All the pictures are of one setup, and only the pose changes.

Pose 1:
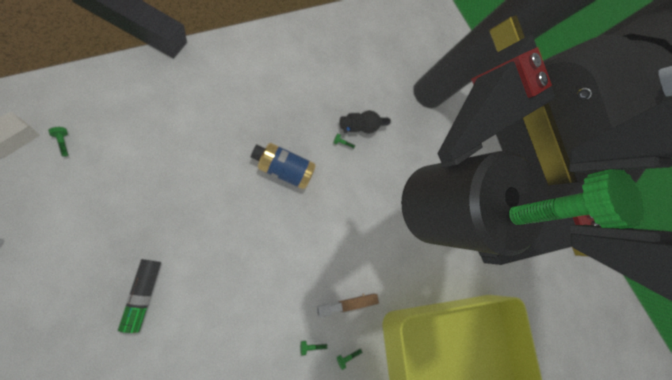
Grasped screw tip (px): (515, 216)

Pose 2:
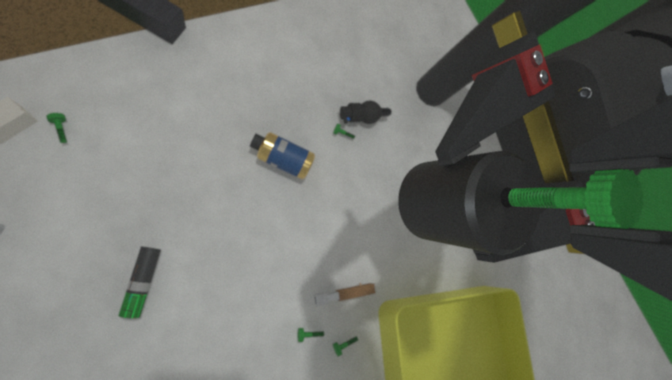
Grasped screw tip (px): (514, 197)

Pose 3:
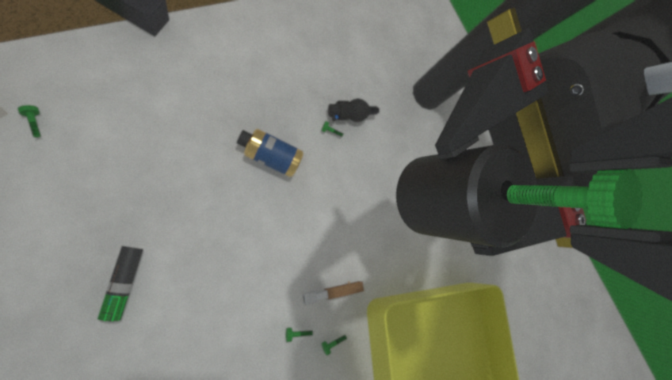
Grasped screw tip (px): (512, 194)

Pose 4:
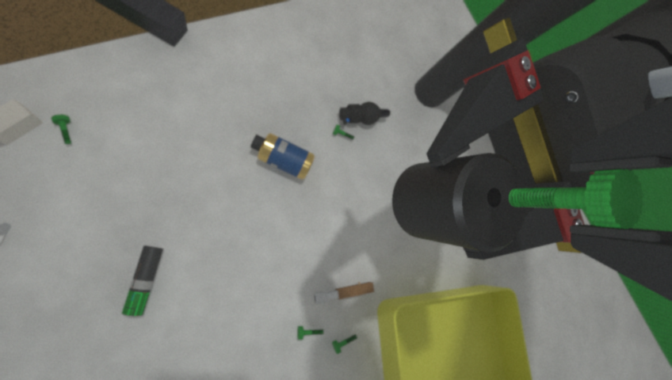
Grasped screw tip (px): (514, 197)

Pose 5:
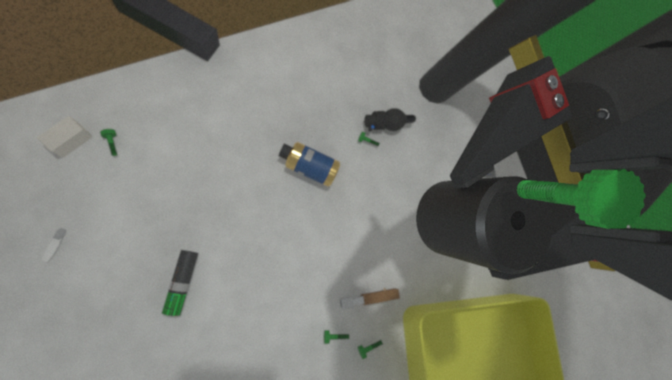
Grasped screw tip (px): (524, 189)
